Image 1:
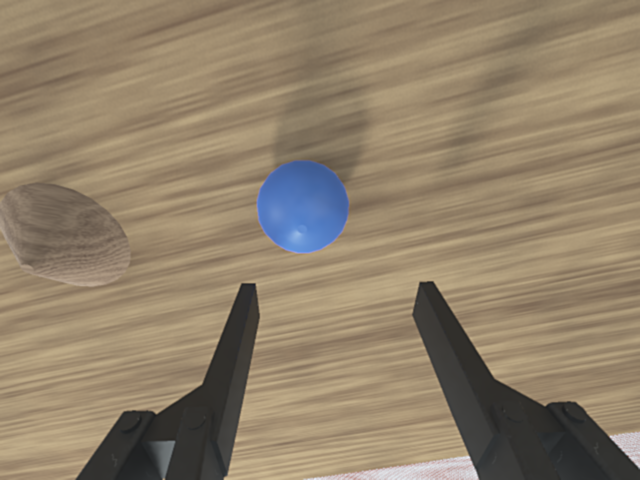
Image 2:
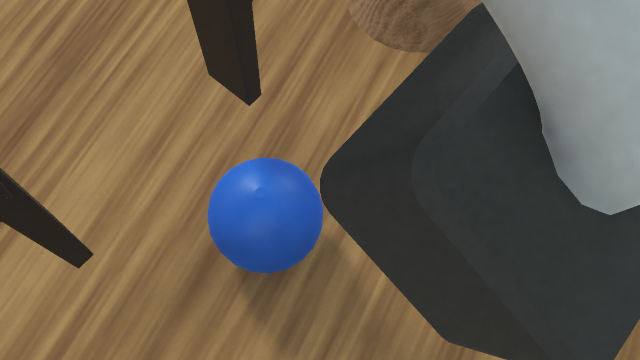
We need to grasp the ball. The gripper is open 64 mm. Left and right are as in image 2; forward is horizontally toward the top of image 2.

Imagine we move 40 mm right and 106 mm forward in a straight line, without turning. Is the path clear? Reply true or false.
true
